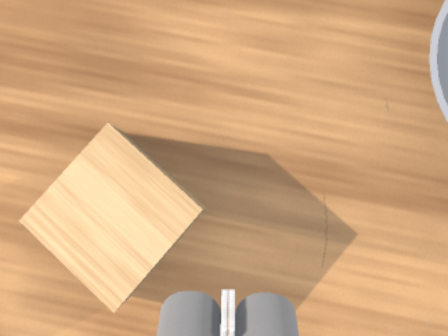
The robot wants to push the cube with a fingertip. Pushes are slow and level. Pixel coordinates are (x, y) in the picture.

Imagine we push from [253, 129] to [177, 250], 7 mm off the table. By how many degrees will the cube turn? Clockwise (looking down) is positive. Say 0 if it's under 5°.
63

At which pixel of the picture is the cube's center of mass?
[119, 213]

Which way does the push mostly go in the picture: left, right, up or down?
down
